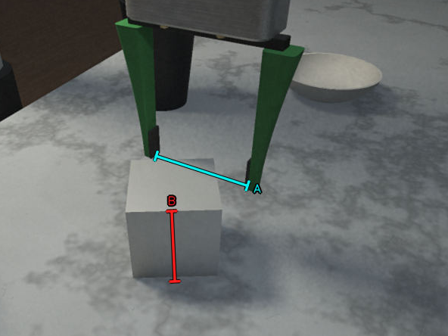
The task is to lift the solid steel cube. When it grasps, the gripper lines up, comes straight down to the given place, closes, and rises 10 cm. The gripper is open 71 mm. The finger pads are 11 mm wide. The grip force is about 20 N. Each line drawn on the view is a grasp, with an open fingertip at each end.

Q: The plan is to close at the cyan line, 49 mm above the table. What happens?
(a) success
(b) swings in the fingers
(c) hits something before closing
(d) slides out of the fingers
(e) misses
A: d
